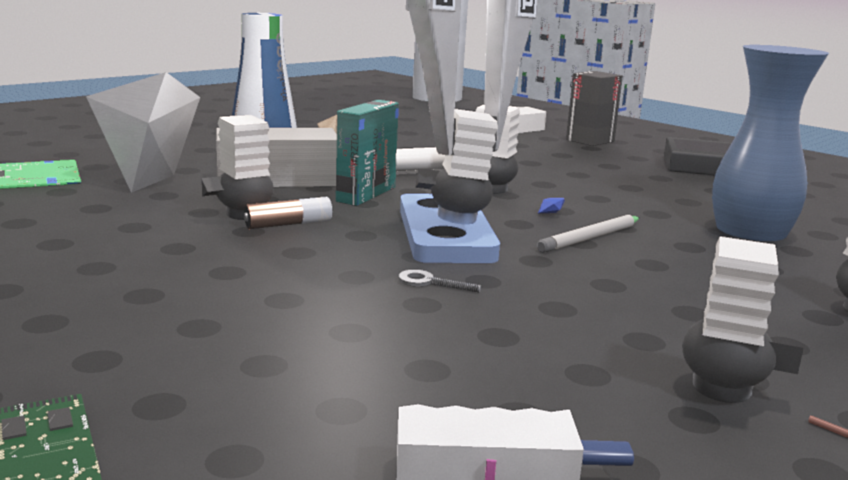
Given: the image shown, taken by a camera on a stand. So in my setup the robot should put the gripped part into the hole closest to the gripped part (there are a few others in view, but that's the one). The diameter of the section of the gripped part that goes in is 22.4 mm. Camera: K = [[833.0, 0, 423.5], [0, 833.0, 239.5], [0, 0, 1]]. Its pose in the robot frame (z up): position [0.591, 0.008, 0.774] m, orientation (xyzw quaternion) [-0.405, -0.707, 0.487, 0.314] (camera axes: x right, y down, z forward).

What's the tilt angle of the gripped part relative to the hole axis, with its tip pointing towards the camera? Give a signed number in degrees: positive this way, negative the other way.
+2
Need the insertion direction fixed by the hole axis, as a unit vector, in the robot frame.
[0.00, 0.00, -1.00]
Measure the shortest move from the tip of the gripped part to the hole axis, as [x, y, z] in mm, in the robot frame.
[3.7, -4.0, 0.0]
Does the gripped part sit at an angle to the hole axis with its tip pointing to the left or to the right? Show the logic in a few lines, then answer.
Tip at (456, 218)
50 mm back along its center line: (472, 130)
If it were straight, that would be at (462, 129)
The difference has a component of 9.6 px to the right
At about 1.86 px/mm, that's 9.6 / 1.86 = 5.2 mm
Its top leans asin(5.2 / 50) = 6° that way, so its tip points to the left
So: left
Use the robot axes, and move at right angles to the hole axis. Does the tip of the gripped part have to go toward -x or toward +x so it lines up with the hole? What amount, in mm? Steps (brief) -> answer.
Move to the right ≈ -5.2 mm, along [-0.43, 0.90, 0.00]
Move further from the camera ≈ -1.6 mm, along [-0.90, -0.43, 0.00]
x: -5.2 × -0.43 + -1.6 × -0.9 = 3.7 mm
So: 3.7 mm +x
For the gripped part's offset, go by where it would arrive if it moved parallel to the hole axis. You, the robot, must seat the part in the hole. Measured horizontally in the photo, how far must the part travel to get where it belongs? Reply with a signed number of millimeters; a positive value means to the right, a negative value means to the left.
-5.2 mm
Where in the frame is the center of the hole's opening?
(446, 231)
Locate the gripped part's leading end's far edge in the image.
(456, 213)
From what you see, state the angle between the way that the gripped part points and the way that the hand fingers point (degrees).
8
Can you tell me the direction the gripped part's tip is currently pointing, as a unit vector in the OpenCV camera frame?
[-0.15, 0.94, 0.30]
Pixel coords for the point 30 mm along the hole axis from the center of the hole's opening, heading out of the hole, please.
(449, 180)
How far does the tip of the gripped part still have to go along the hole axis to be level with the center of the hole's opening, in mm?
7.8 mm
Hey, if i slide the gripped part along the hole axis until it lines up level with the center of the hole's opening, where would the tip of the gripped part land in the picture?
(455, 231)
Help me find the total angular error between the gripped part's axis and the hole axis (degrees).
6
